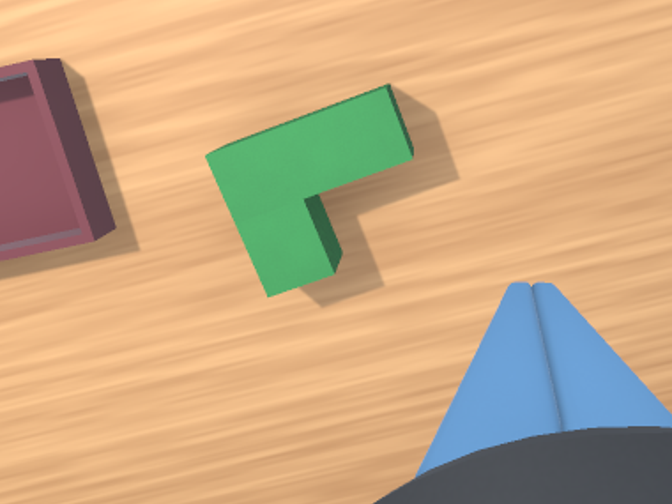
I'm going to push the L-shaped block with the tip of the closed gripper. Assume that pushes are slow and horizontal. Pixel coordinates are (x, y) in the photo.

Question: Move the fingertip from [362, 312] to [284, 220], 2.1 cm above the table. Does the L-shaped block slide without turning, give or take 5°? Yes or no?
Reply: No
